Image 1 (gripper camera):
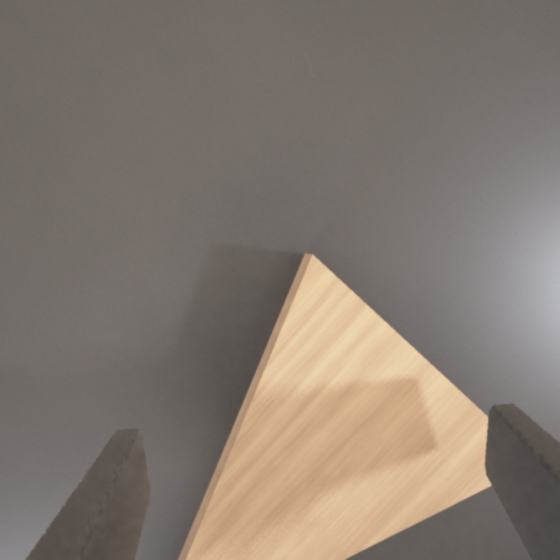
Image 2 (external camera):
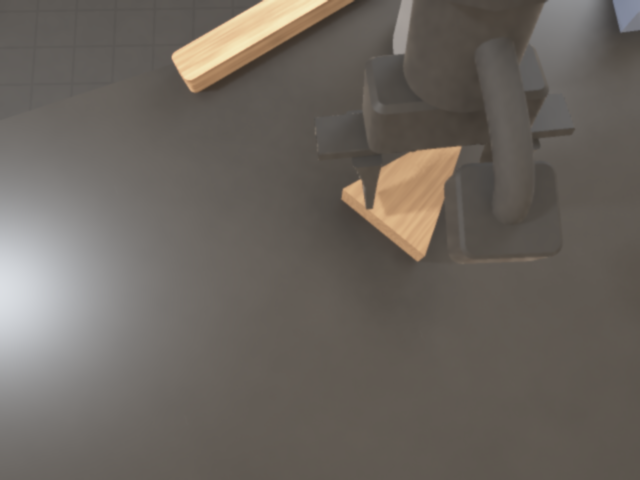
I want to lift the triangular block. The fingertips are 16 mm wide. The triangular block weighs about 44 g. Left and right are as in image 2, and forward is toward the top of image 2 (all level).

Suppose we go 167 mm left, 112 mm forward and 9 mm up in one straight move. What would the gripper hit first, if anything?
Nothing
